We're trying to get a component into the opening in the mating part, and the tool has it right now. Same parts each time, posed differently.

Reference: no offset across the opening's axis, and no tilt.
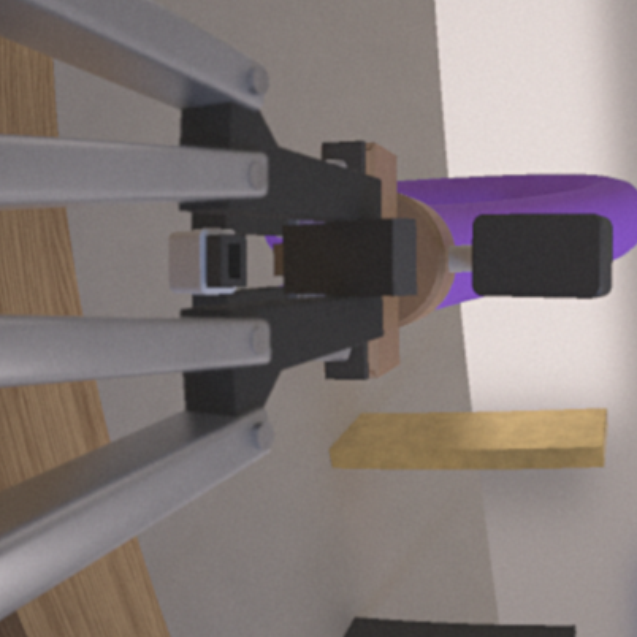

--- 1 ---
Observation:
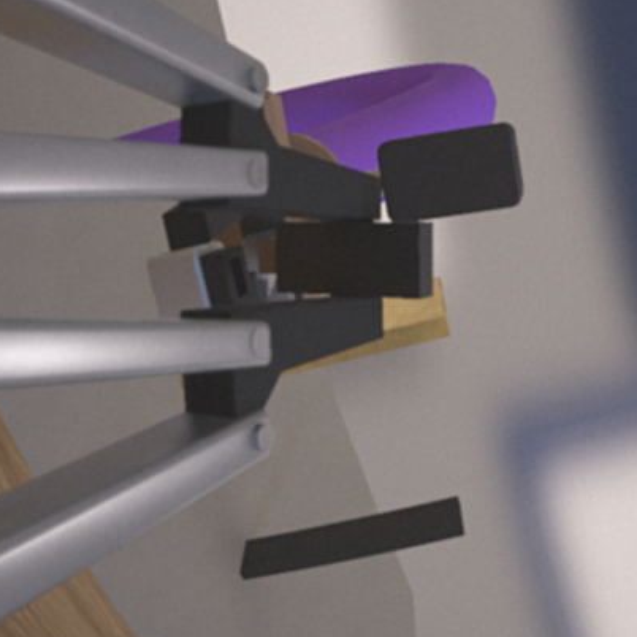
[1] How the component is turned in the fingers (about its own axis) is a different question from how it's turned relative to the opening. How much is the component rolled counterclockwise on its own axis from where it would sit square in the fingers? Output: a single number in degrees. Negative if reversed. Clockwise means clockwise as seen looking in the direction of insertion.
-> +3.5
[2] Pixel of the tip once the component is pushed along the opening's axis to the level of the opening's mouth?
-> x=239, y=258

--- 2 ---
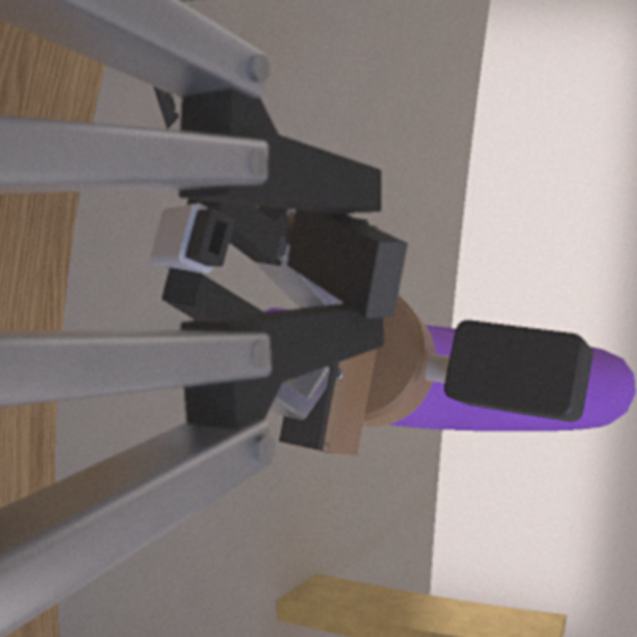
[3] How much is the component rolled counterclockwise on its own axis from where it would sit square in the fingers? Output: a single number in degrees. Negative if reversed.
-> -1.7
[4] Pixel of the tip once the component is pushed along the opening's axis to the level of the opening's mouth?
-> x=230, y=231

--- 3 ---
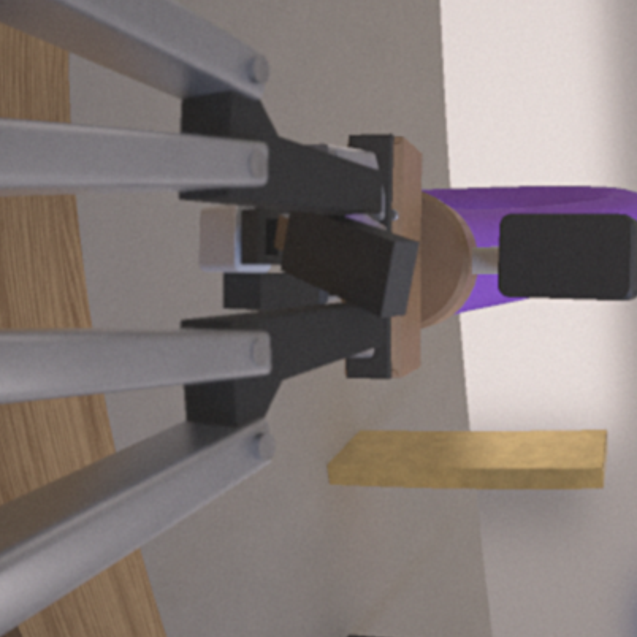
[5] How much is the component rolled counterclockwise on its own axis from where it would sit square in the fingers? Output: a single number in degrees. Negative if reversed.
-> -0.3
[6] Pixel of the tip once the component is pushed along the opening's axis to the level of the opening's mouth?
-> x=270, y=231

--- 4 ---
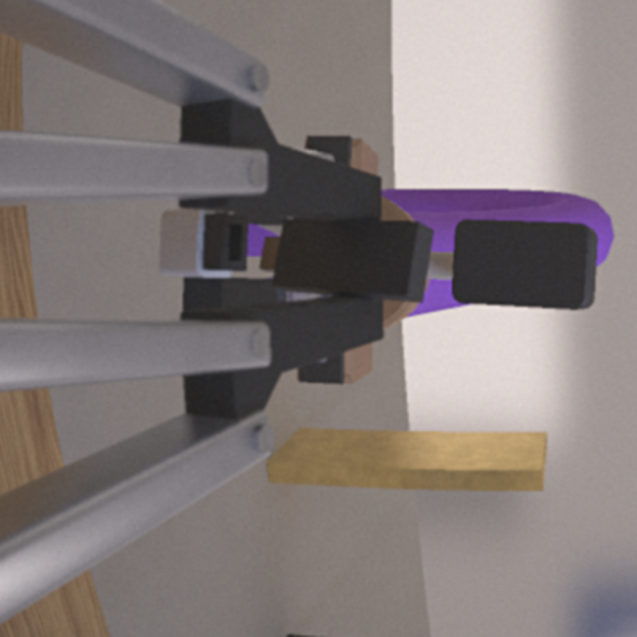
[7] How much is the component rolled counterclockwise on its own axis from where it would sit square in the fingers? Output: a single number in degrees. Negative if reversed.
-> -13.8
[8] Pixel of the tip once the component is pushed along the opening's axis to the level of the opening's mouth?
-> x=242, y=254

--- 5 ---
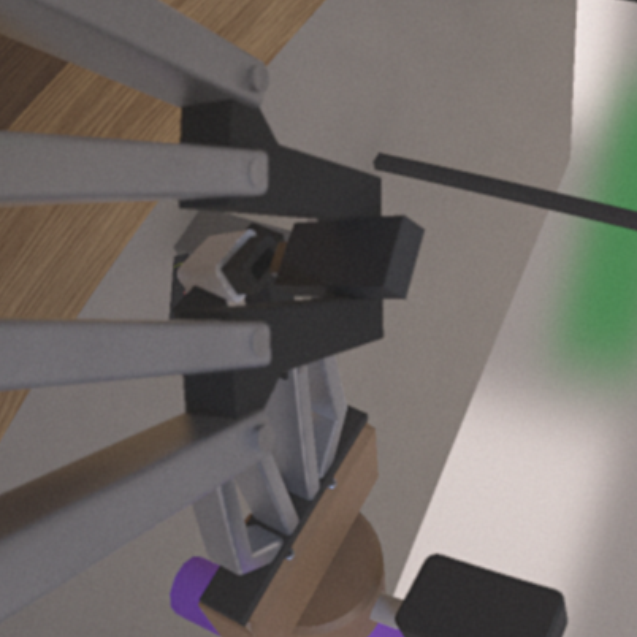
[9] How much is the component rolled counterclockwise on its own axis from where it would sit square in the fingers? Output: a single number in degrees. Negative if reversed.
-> -23.8
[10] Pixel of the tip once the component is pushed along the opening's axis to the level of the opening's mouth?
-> x=262, y=261

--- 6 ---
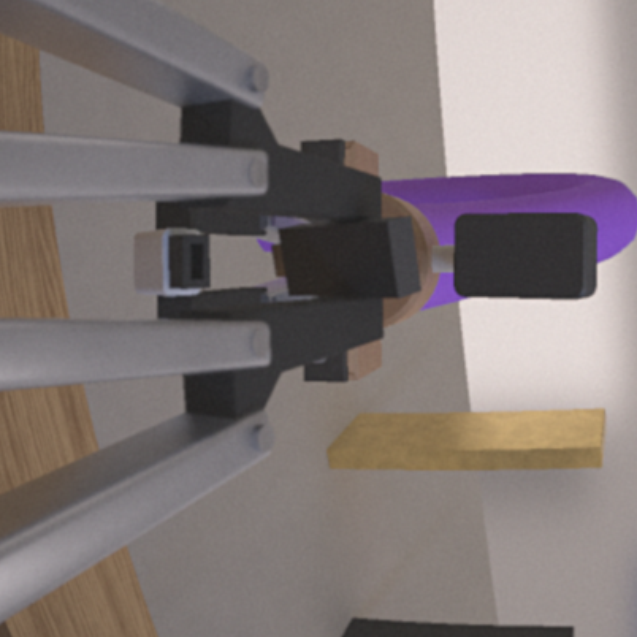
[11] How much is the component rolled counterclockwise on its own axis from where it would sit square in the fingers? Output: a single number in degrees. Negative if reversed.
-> +10.9
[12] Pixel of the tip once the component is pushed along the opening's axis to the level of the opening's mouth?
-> x=228, y=261

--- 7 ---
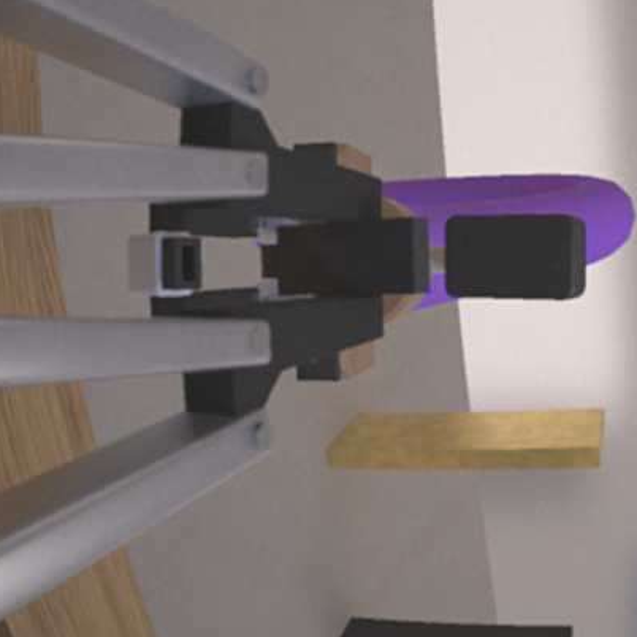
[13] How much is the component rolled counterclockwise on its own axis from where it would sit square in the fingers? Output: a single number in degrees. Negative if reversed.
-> -0.1
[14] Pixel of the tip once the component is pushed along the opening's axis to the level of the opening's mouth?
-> x=198, y=263
